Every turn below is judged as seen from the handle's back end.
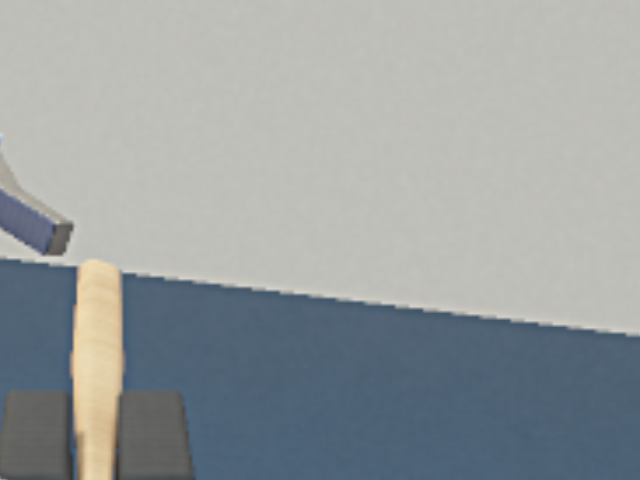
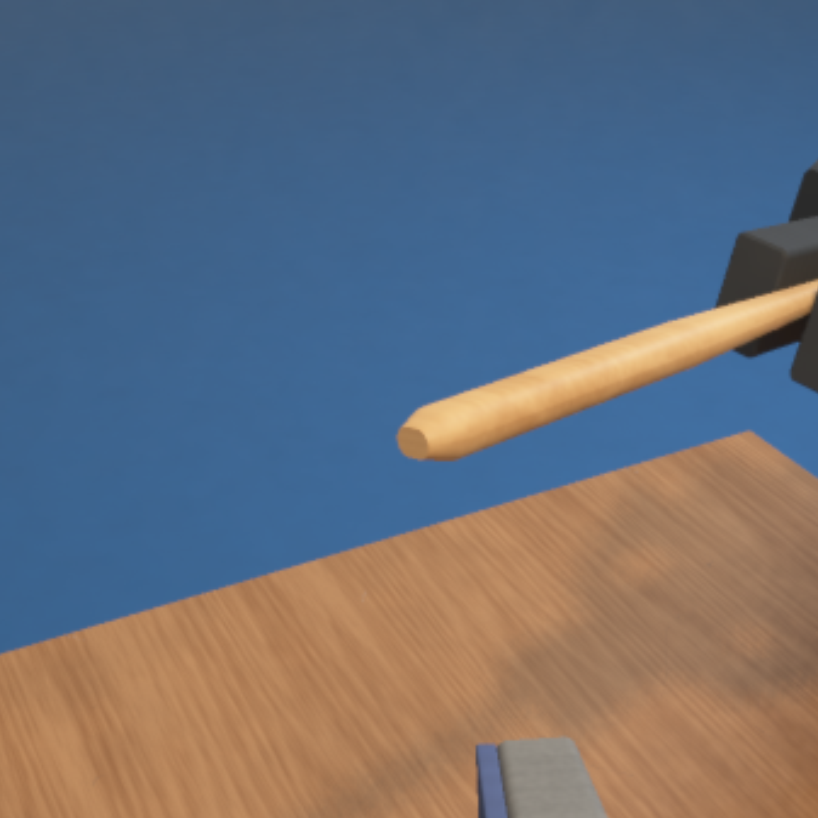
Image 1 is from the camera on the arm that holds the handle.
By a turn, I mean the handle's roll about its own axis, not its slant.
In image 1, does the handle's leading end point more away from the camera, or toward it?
away
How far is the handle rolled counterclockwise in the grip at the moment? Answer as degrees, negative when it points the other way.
-19
